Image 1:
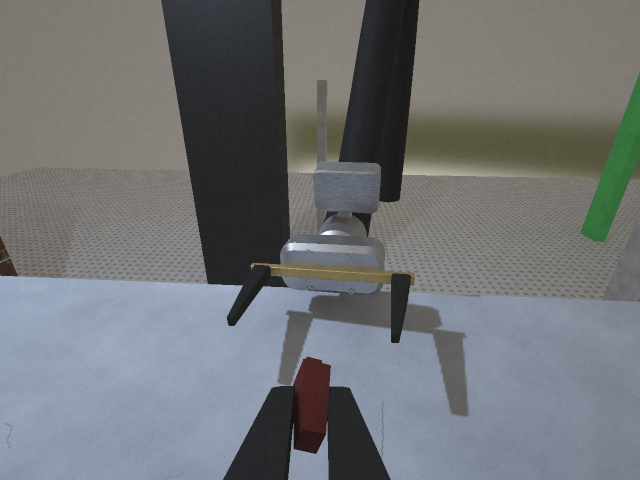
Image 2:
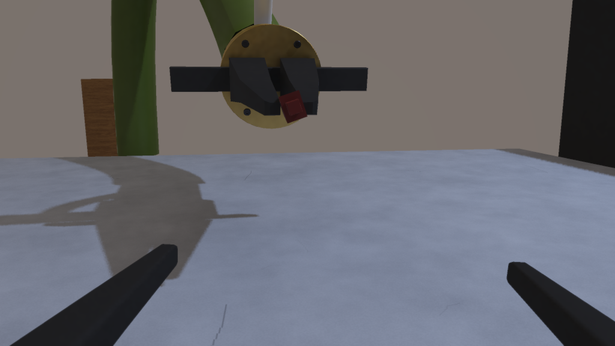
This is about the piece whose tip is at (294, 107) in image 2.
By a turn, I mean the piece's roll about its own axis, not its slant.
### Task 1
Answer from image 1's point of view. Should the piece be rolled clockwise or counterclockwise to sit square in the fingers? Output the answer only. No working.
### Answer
Counterclockwise
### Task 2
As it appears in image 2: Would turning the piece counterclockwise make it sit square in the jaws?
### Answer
No
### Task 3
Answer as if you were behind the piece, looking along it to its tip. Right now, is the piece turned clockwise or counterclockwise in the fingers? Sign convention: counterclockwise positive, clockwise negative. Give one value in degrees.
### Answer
-18.2
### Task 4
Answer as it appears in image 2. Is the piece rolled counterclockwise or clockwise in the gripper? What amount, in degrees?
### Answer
18.2° counterclockwise
